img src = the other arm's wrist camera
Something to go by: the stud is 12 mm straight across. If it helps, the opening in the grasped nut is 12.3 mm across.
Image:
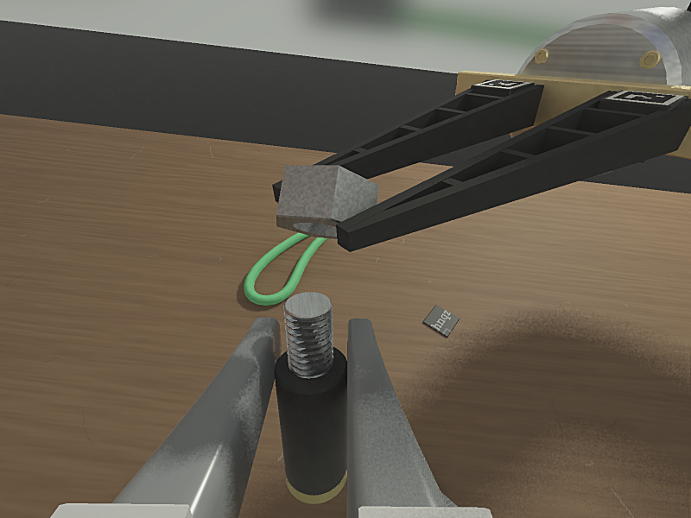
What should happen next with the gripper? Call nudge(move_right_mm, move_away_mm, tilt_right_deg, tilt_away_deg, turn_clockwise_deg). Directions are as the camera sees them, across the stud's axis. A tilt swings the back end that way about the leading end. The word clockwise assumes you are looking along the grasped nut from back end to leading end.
nudge(-3.8, 2.5, -11, -29, 0)
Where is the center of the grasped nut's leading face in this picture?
(321, 230)
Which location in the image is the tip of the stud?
(308, 303)
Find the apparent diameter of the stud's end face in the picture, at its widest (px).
48
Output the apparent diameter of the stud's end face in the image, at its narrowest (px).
25
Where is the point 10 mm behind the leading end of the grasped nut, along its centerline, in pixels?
(328, 184)
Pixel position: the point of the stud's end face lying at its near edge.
(308, 316)
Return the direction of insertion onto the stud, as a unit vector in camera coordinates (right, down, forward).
[0.00, 0.91, 0.40]
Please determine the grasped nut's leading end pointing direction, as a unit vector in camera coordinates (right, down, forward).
[-0.14, 0.98, -0.11]
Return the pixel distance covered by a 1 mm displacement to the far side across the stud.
2.2
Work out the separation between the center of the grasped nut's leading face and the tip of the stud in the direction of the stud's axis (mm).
19.3
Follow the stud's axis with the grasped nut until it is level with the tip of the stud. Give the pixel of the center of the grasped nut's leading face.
(324, 307)
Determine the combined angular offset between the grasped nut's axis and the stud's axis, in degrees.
31.1
